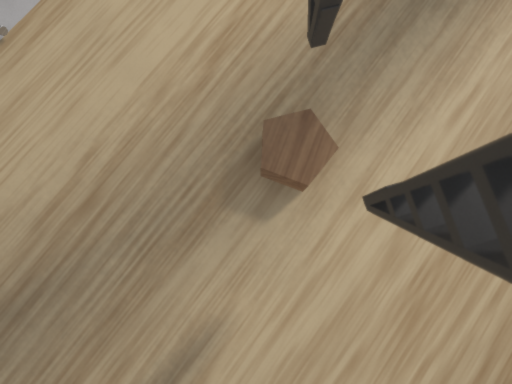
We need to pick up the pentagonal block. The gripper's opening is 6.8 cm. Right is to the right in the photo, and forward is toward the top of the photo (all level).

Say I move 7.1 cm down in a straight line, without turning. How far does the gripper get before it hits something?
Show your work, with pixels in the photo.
Path of the gripper's tip: (343, 117) to (311, 162)
Height above the table: 5.9 cm to -1.3 cm
After 6.0 cm, a finger hits the table at (303, 104).
Answer: About 6.0 cm
